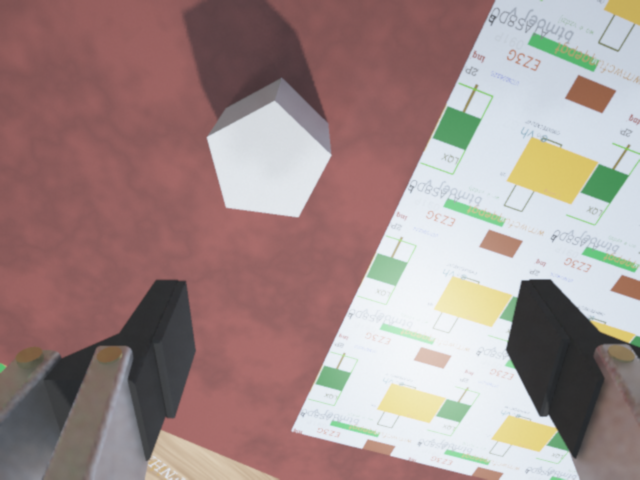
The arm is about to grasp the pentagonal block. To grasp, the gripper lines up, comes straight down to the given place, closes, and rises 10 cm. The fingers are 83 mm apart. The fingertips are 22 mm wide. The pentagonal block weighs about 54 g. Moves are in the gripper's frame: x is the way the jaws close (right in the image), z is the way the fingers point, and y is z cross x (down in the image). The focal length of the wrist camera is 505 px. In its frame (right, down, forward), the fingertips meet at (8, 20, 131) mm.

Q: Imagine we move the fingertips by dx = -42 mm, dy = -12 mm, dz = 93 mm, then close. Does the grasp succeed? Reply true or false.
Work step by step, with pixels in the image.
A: Open fingertips: (132, 155) and (335, 155)
Their height above the table: 23 mm
Way in: clear.
The fingers overlap it by 21 mm from their tips.
Width at the pads: 44 mm
Once gripped, the pads press on it head-on.
Weight: about 54 g
Center of mass: (272, 147), 3 mm horizontally from the middle of where it's gripped
The pads can hold that.
Answer: true

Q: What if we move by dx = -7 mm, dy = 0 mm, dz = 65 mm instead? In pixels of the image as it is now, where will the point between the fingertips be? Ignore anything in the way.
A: (322, 211)

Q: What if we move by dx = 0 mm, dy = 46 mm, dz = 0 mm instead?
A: (347, 441)
